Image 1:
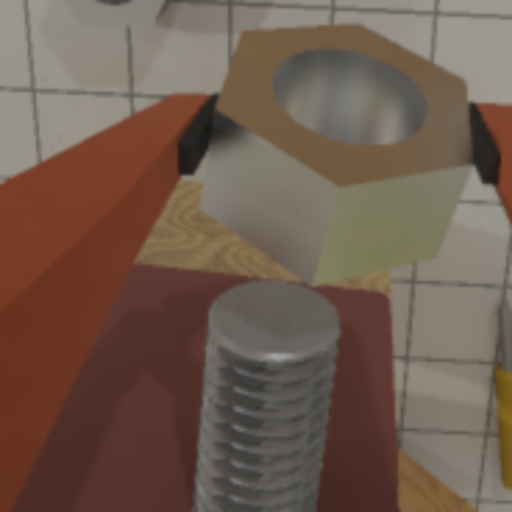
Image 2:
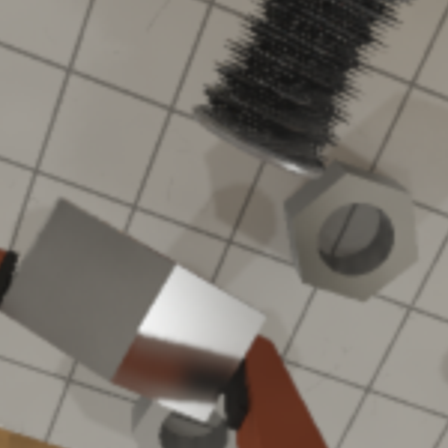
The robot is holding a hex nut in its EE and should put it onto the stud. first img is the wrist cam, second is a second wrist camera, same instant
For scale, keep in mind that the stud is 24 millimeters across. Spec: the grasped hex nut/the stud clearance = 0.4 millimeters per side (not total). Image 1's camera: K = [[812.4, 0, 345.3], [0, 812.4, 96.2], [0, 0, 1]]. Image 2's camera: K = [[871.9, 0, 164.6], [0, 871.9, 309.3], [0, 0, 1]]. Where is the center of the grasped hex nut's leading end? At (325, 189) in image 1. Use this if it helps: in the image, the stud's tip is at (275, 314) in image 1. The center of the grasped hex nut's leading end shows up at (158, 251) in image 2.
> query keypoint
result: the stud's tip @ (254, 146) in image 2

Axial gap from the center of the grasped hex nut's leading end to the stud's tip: 24 mm
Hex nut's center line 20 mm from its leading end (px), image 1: (350, 95)
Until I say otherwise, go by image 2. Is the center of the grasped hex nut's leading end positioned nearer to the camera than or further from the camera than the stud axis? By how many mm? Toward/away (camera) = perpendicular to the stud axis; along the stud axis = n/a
Further, 2 mm
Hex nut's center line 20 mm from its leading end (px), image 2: (100, 352)
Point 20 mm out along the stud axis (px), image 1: (285, 213)
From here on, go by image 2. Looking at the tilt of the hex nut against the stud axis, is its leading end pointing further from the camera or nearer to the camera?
Further
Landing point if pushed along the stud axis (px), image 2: (219, 126)
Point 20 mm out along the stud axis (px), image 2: (199, 253)
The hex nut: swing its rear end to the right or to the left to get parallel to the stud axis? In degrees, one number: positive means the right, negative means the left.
3
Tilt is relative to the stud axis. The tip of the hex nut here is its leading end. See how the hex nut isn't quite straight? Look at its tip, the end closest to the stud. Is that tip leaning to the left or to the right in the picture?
Right
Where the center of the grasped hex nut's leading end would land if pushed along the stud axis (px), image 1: (310, 307)
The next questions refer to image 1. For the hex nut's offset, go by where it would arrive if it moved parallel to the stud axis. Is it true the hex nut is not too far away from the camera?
No
